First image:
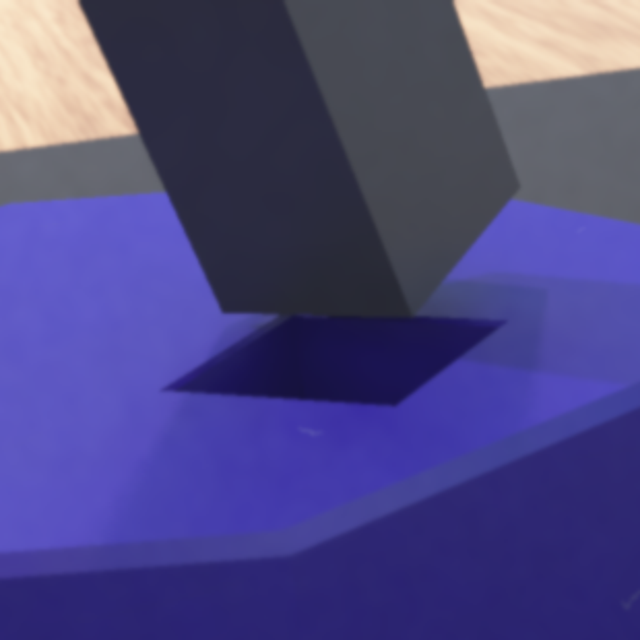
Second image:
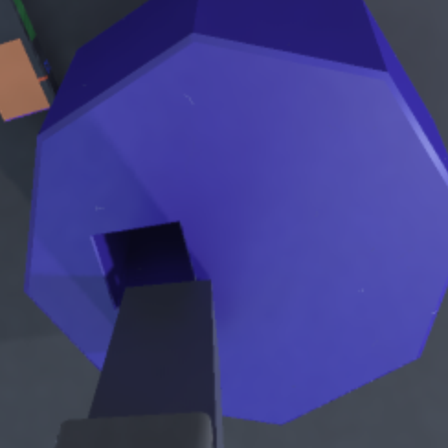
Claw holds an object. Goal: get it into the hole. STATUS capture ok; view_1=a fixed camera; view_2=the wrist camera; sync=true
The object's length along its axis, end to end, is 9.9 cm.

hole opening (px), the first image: [339, 354]
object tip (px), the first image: [373, 249]
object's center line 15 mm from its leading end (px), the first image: [311, 98]
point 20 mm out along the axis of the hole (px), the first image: [305, 116]
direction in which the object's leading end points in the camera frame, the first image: [0.24, 0.75, 0.61]
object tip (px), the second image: [173, 324]
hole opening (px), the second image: [146, 266]
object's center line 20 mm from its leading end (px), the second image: [170, 352]
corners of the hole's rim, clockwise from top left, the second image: [92, 236], [179, 222], [198, 295], [115, 309]
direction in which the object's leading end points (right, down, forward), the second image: [-0.05, -0.27, 0.96]
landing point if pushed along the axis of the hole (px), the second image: [174, 312]
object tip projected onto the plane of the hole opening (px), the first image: [380, 301]
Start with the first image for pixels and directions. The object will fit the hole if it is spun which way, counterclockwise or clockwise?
counterclockwise
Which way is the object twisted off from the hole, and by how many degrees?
Clockwise, 6°
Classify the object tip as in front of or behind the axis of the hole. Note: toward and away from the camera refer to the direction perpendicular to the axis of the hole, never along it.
behind
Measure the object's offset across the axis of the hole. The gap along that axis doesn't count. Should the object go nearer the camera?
Yes
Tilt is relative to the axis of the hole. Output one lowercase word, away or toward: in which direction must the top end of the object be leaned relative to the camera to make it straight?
away
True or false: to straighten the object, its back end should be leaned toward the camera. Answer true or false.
false
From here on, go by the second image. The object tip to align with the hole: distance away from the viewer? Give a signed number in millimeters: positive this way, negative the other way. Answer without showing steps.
-12
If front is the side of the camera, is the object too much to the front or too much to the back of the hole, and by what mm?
Too much to the back, 12 mm.
